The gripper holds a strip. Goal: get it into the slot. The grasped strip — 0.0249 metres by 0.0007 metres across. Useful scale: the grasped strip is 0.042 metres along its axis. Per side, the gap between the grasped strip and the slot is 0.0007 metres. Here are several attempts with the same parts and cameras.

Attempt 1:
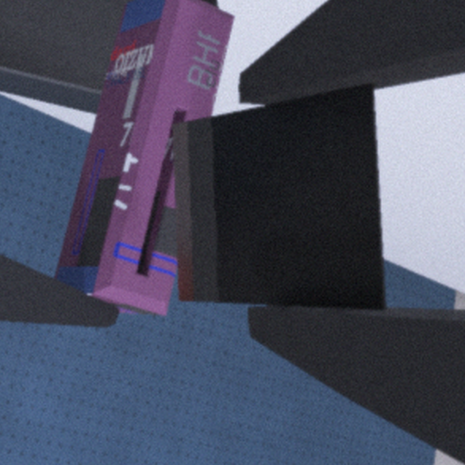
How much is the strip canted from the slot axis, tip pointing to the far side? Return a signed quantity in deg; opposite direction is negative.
0
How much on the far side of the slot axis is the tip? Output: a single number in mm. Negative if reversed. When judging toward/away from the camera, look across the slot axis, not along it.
-3.7
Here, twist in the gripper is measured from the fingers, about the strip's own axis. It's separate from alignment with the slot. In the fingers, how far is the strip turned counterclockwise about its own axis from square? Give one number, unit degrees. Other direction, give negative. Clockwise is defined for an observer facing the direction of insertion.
0
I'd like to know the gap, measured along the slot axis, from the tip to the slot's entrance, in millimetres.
9.4 mm

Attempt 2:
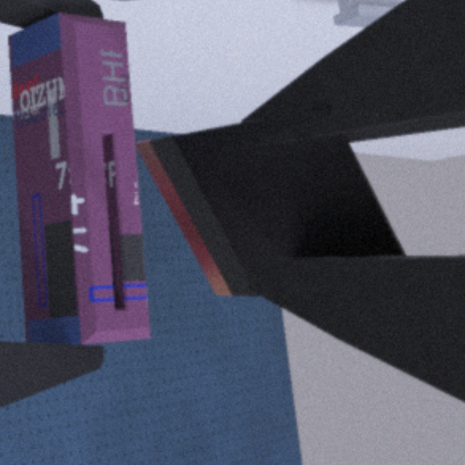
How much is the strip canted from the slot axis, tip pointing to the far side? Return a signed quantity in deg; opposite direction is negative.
10
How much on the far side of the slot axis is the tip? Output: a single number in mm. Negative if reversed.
1.7
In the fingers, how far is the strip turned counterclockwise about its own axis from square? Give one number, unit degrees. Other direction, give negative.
31
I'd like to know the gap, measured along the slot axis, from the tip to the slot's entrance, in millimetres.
11.9 mm

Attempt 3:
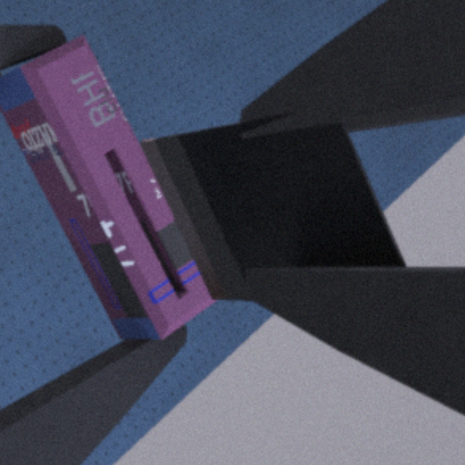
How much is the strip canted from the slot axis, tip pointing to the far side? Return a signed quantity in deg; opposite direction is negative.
-1
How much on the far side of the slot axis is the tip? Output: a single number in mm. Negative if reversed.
-7.0
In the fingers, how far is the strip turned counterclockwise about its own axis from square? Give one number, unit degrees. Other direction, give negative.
27
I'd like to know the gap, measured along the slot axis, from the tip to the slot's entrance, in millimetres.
21.6 mm

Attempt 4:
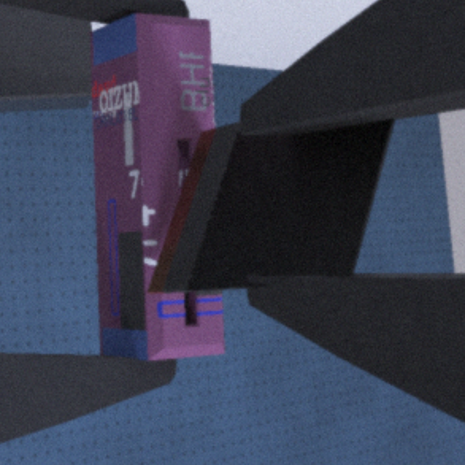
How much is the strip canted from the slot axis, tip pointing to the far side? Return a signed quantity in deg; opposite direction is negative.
0
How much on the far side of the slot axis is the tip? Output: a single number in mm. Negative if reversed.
-2.1
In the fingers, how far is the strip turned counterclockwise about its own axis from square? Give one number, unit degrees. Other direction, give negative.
-25
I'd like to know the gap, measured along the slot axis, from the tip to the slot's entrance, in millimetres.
0.6 mm

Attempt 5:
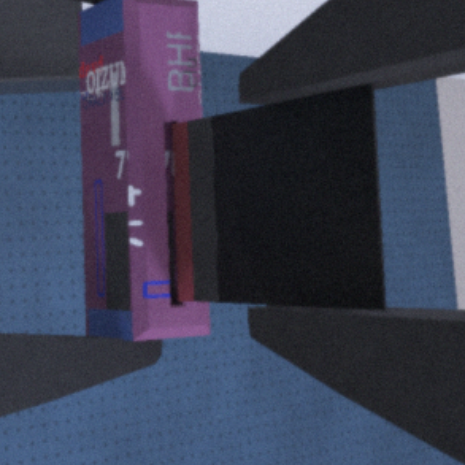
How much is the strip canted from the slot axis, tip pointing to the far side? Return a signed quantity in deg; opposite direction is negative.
0
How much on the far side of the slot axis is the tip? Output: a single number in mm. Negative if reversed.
0.0
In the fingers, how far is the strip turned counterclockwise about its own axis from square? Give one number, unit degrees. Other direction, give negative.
0
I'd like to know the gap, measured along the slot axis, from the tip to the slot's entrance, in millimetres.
0.8 mm

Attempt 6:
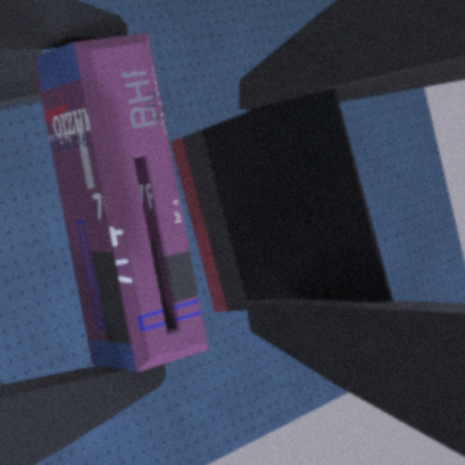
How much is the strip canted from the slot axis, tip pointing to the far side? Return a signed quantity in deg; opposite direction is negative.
7
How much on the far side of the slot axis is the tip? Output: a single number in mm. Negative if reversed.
0.9
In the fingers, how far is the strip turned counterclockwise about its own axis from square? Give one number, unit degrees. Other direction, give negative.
12
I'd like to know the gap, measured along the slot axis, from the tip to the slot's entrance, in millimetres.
9.1 mm
